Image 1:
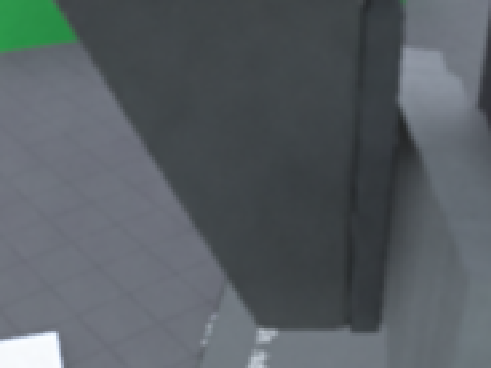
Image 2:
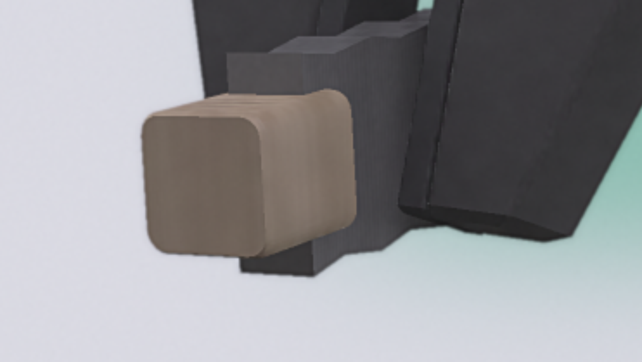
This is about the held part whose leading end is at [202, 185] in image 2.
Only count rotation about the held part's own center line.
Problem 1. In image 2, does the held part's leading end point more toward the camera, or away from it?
toward
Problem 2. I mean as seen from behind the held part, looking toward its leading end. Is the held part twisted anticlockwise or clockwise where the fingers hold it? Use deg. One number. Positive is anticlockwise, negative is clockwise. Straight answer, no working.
-5
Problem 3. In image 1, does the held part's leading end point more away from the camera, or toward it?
away
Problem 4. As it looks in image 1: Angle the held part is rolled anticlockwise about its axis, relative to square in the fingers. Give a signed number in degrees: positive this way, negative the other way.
-5
